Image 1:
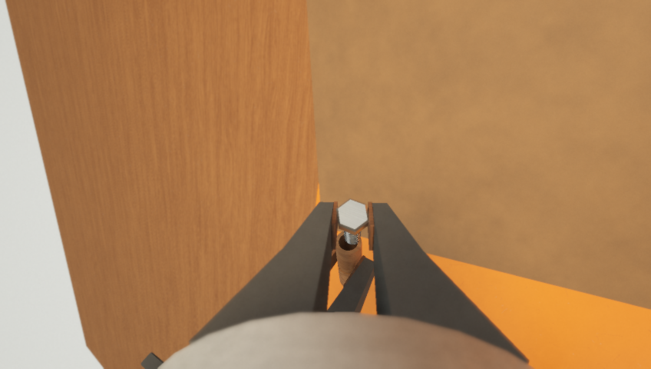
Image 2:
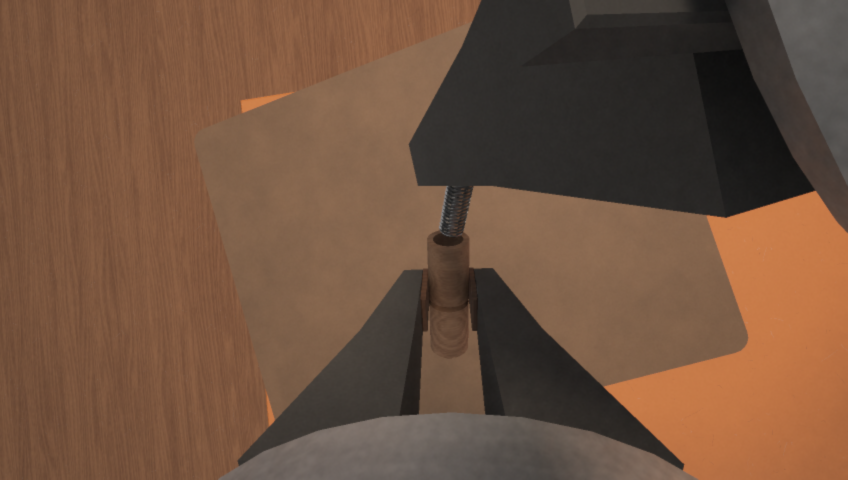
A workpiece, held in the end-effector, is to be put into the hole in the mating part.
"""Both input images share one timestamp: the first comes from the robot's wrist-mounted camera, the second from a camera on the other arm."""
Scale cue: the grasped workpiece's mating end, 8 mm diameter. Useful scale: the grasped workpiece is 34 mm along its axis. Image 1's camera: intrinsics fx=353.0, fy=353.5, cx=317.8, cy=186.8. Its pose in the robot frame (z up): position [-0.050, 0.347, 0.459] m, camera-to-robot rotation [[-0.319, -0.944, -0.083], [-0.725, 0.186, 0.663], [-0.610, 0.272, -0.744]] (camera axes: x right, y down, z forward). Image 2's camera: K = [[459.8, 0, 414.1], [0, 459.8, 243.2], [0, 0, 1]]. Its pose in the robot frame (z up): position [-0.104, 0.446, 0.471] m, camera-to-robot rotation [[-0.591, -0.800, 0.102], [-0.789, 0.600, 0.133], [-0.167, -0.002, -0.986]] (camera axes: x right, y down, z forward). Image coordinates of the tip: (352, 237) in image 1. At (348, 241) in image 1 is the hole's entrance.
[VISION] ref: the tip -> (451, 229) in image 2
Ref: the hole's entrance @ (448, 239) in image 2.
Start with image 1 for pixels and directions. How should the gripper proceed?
Tilt the workpiece's rear end 15 degrees further from the camera, pivoting on its tip. Shift the workpiece 2 mm to the left and 2 mm nearer to the camera. Then guide it straight in.
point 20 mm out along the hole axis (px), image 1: (346, 219)
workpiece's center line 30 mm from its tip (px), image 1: (352, 217)
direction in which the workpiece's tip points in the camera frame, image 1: [0.09, 0.40, 0.91]
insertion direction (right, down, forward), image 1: [0.10, 0.62, 0.78]
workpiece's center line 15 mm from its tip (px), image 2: (459, 189)
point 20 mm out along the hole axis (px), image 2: (447, 177)
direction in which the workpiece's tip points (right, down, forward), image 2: [-0.10, 0.75, 0.65]
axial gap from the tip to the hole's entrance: 2 mm
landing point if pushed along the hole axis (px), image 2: (451, 235)
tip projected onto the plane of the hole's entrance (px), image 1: (352, 239)
